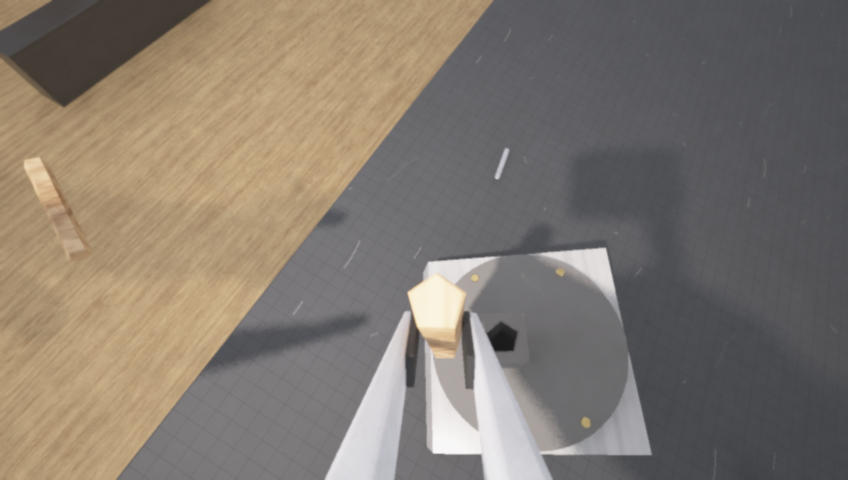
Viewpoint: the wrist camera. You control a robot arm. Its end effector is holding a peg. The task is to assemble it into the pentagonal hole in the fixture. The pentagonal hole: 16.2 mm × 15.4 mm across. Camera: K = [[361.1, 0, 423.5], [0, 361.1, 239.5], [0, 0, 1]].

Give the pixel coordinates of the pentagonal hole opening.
(502, 337)
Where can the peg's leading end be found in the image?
(445, 345)
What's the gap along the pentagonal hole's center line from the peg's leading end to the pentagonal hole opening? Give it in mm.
Can't tell exactly from nearly end-on: probably 1 to 22 mm. A side view would help.
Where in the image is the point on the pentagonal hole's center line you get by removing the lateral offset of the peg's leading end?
(502, 335)
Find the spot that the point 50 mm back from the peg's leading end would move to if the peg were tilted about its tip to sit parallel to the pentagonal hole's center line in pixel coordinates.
(428, 332)
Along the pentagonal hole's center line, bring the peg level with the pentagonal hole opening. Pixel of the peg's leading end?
(447, 346)
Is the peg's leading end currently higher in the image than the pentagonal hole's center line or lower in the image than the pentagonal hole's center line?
Lower
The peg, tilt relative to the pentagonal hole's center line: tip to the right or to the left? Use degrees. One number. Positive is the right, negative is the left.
-6.3
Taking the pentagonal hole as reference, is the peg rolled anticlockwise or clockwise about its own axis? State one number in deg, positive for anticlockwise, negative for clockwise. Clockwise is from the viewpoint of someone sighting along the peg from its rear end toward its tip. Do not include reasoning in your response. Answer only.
-2.6
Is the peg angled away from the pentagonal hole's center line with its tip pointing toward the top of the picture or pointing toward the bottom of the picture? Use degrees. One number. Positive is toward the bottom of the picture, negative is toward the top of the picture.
+0.6
